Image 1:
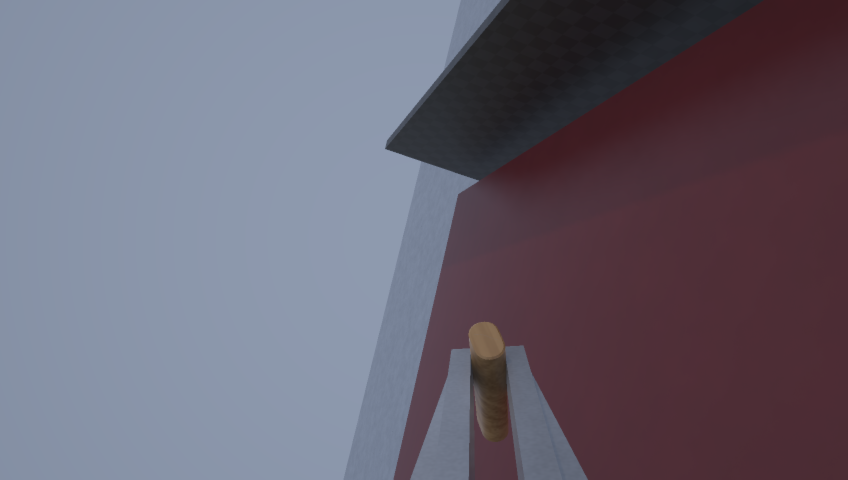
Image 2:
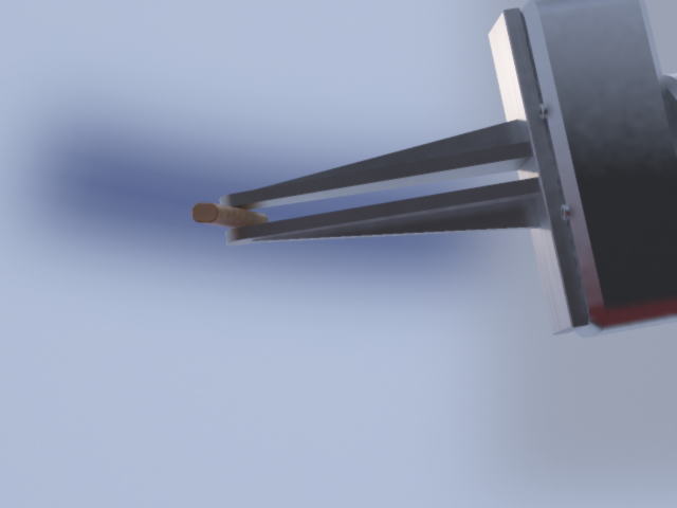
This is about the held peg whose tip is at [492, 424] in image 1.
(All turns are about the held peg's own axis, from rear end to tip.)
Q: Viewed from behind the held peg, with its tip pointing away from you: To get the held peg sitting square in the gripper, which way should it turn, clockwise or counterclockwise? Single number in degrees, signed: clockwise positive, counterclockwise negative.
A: +15.7
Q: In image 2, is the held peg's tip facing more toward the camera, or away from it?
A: toward
